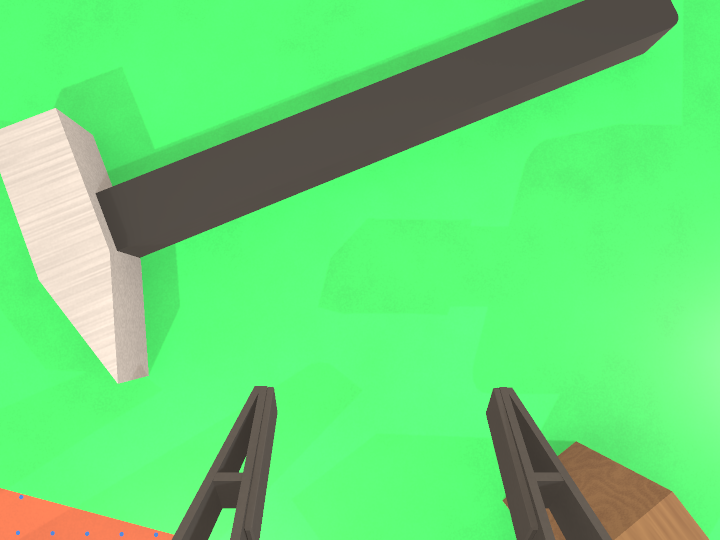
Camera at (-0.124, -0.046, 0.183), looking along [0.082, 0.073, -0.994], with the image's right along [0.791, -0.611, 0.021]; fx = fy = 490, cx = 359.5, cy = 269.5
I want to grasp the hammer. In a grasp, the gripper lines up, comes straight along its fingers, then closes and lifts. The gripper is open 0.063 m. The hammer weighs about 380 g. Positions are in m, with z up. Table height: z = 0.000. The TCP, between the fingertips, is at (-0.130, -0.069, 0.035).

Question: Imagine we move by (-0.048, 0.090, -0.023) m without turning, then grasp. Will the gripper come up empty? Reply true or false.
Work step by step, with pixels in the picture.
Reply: Open fingertips: (19, 265) and (202, 267)
Their height above the table: 0.012 m
Way in: clear.
The fingers overlap it by 0.023 m from their tips.
Width at the pads: 0.029 m
Once gripped, the pads press on it about 10° from head-on.
Weight: about 380 g
Center of mass: (123, 214)
The pads can hold that.
Answer: false

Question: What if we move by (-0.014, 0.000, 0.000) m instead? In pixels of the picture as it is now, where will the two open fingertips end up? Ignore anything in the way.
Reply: (237, 429) and (452, 430)

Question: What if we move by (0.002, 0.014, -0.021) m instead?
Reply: (265, 350) and (450, 351)

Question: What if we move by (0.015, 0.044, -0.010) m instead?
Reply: (237, 254) and (431, 256)
